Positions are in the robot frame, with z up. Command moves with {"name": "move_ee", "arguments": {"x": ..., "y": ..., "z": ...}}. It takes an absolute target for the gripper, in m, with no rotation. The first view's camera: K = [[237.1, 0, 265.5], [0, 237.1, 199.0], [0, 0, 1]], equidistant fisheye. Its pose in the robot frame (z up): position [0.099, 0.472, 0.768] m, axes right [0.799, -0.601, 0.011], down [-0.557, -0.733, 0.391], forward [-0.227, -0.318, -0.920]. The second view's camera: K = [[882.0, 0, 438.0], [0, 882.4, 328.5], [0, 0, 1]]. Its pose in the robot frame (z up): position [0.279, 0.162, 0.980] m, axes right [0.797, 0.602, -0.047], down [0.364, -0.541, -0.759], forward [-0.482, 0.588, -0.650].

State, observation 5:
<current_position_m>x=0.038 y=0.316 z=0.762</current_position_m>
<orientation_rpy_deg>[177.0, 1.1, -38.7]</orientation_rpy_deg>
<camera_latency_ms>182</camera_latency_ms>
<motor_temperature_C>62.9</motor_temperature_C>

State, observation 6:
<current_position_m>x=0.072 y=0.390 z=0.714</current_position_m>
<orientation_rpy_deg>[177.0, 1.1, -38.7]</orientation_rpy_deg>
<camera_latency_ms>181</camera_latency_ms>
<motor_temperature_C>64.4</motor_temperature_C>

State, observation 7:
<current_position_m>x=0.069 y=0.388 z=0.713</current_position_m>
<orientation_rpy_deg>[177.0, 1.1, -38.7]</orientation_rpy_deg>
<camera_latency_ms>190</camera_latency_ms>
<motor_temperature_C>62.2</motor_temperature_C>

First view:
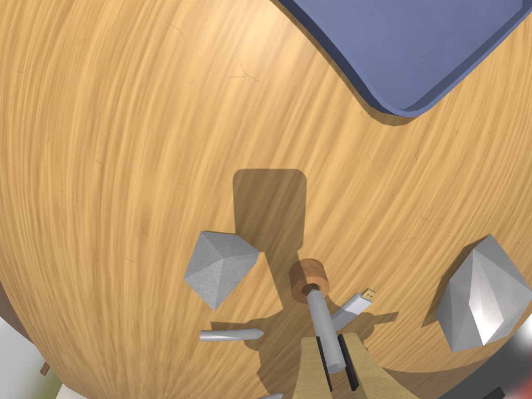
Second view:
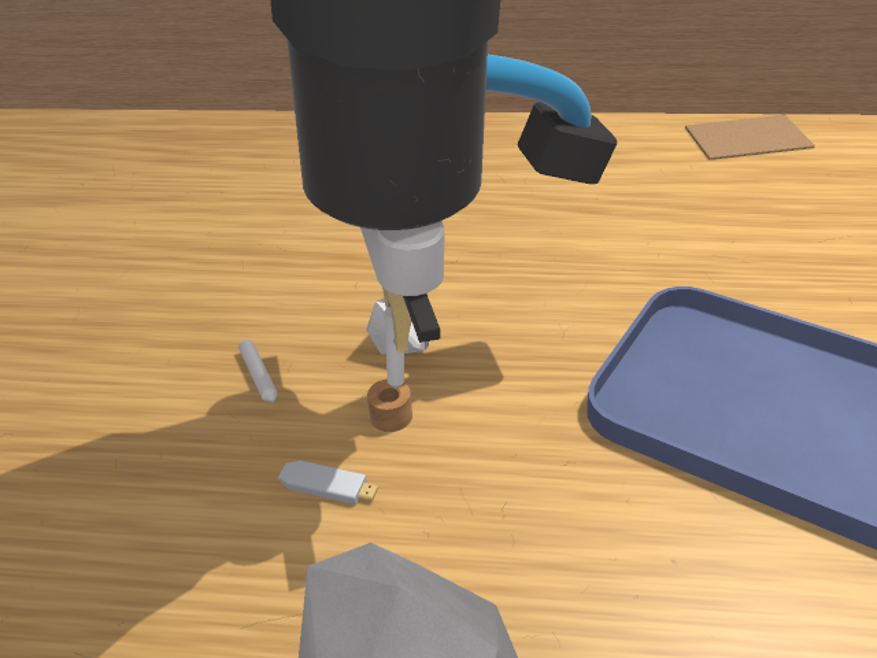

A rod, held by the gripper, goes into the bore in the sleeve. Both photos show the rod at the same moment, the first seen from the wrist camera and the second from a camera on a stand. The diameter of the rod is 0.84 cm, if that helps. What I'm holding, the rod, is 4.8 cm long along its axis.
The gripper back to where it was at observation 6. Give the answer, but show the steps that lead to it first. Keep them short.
Now at x=0.069 y=0.388 z=0.713
Move by x=0.003 y=0.002 z=0.001
x: 0.069 + 0.003 = 0.072
y: 0.388 + 0.002 = 0.390
z: 0.713 + 0.001 = 0.714
So: {"name": "move_ee", "arguments": {"x": 0.072, "y": 0.390, "z": 0.714}}
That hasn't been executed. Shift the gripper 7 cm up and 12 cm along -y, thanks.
{"name": "move_ee", "arguments": {"x": 0.069, "y": 0.268, "z": 0.783}}
